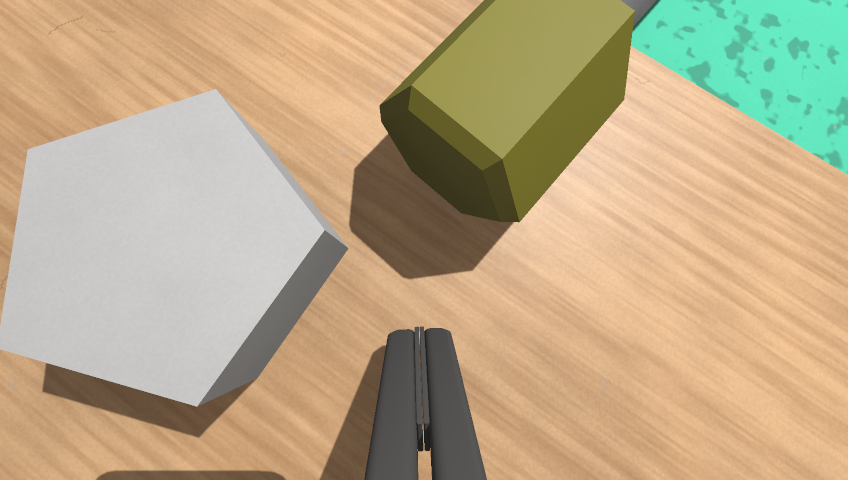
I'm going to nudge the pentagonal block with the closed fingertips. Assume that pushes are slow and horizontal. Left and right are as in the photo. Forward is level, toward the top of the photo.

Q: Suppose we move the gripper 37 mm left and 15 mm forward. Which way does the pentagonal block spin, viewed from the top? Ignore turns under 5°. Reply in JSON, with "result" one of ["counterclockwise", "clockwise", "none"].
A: {"result": "none"}
